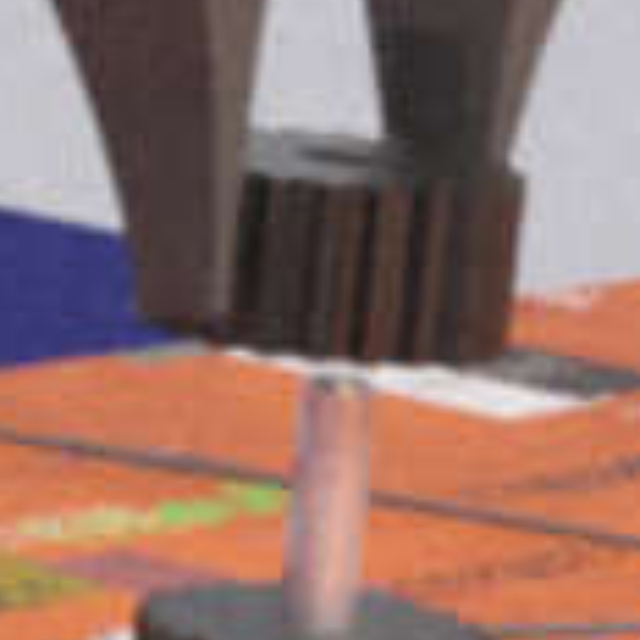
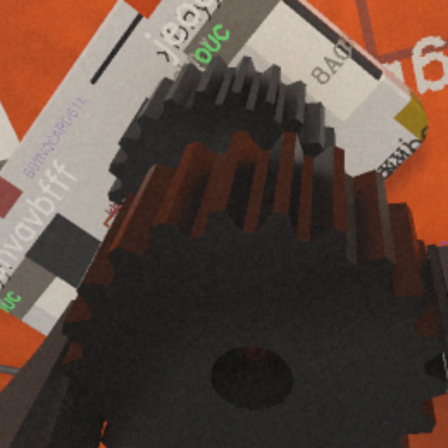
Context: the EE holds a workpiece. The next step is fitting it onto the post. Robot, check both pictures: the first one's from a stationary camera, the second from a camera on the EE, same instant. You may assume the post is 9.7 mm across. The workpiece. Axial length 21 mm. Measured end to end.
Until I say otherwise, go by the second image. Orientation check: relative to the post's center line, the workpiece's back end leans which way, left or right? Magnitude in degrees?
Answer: 0.1 deg left
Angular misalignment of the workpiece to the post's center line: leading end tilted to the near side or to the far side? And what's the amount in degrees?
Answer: 0.3 deg to the far side
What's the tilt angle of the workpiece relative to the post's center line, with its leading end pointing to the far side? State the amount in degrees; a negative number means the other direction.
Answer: +0.3
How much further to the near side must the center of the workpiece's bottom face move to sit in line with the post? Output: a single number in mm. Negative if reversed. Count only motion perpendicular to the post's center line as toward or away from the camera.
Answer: -11.6
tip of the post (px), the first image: (340, 374)
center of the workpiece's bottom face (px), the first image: (320, 331)
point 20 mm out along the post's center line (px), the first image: (357, 215)
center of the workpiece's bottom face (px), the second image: (266, 278)
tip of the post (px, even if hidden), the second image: (196, 295)
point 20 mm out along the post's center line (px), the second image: (172, 381)
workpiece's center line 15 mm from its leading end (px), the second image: (256, 344)
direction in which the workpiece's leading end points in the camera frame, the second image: [0.07, -0.48, 0.87]
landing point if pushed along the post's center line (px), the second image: (270, 249)
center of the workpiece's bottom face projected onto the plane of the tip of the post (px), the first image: (314, 393)
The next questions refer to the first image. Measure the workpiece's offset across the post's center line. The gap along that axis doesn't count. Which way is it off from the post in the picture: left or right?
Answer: Left
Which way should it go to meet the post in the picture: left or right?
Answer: Right
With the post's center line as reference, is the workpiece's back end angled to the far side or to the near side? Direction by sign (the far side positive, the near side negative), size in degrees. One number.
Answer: -0.2
